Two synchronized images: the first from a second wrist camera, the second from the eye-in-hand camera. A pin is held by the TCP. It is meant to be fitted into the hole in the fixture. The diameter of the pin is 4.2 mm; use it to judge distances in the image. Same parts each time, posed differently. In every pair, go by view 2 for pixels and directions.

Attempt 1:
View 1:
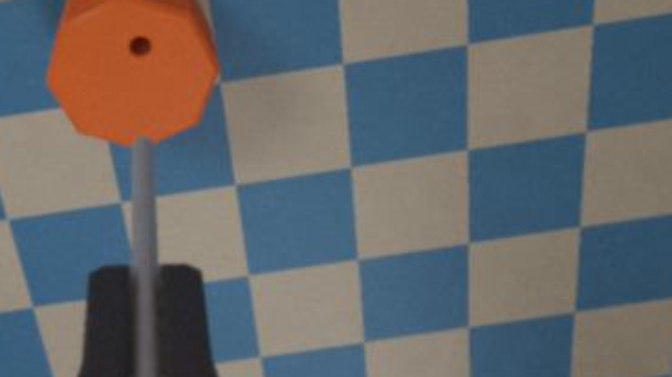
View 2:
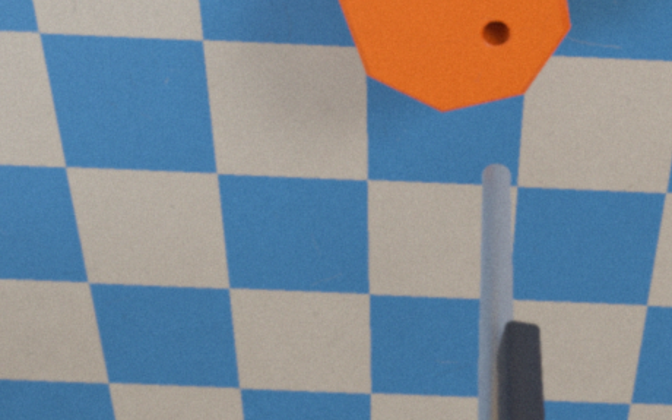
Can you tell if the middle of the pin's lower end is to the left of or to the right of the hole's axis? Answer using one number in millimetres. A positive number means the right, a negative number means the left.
0.0

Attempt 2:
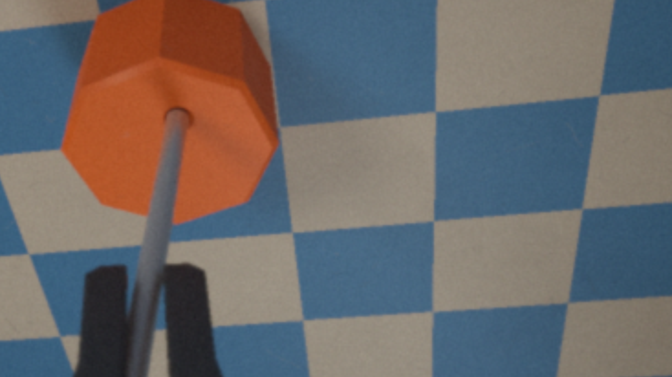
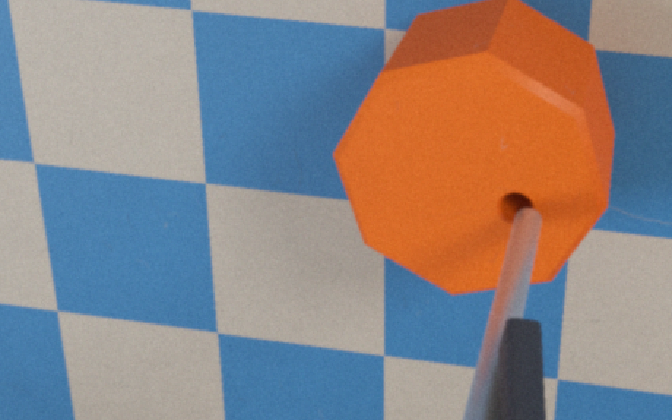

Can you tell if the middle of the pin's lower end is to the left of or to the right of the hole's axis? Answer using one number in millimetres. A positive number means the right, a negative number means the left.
+2.2

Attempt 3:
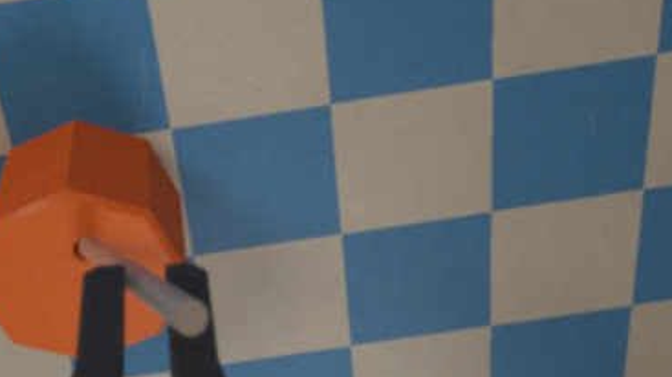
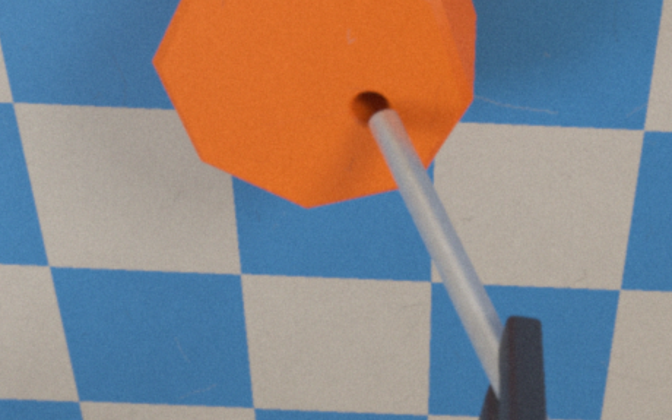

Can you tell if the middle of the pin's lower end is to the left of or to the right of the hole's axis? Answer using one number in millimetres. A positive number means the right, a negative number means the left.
+2.0

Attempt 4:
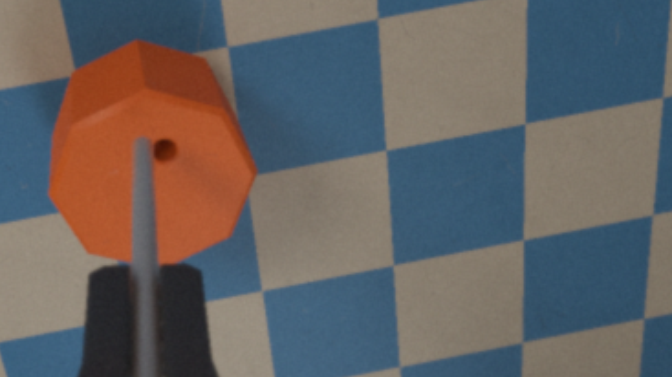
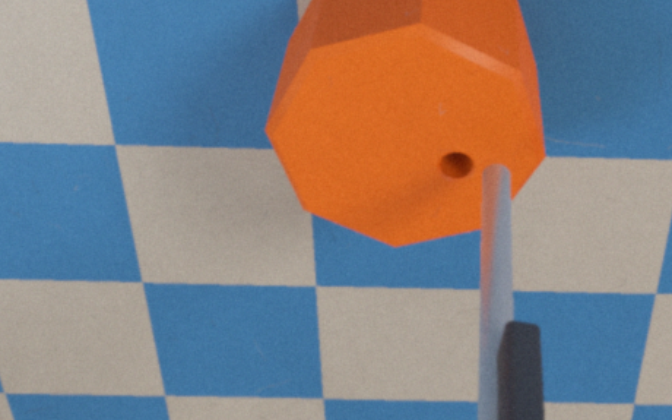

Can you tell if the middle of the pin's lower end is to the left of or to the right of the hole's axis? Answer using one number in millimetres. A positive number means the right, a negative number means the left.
+6.0

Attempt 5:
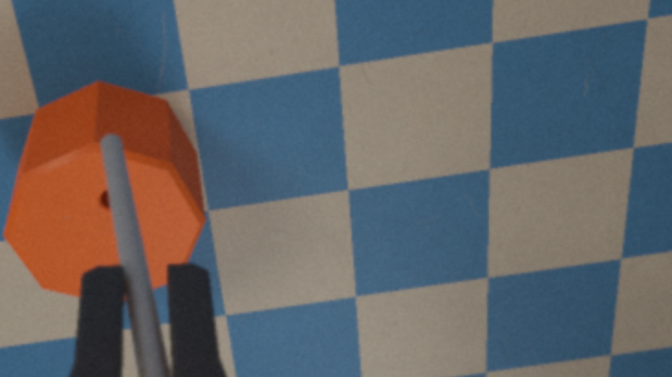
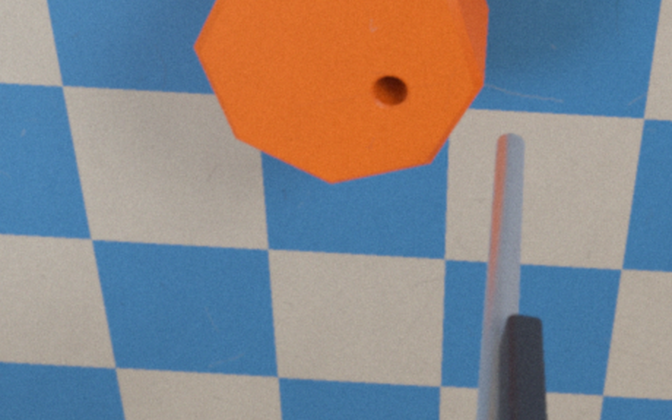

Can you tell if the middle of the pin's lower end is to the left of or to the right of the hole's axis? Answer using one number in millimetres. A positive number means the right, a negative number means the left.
+18.4
